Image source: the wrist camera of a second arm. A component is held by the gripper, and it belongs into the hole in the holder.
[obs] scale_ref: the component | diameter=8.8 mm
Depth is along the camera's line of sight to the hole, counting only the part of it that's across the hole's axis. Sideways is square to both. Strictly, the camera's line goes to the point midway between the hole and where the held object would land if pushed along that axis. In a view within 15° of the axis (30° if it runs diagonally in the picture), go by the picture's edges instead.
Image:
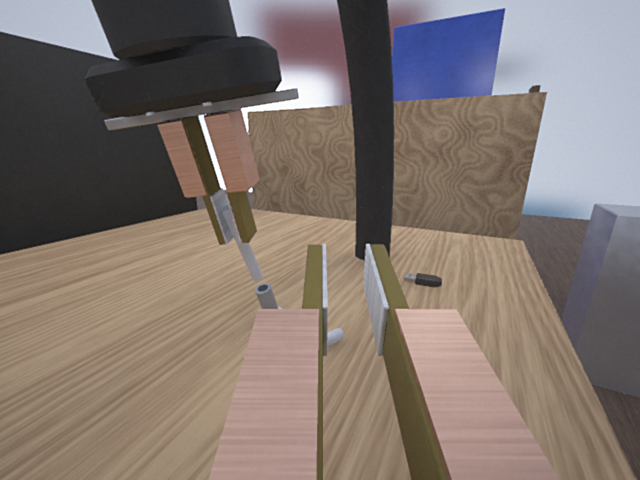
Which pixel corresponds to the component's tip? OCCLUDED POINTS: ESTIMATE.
(257, 277)

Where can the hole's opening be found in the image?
(262, 288)

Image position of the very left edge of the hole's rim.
(257, 290)

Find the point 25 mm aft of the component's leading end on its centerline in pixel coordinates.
(247, 252)

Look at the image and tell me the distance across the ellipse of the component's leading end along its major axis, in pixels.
11

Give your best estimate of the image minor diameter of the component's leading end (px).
6

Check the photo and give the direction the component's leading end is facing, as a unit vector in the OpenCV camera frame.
[0.22, 0.82, 0.53]

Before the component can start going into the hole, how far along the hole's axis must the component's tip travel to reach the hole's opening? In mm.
11 mm

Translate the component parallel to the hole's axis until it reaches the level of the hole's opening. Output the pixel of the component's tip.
(261, 287)

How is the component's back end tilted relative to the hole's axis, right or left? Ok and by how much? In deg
3 deg left

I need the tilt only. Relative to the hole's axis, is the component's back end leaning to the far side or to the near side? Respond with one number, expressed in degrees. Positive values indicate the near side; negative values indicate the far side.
2

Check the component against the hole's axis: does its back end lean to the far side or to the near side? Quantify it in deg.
2 deg to the near side

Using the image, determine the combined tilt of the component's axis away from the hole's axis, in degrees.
3

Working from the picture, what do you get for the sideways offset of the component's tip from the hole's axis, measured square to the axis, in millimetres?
1
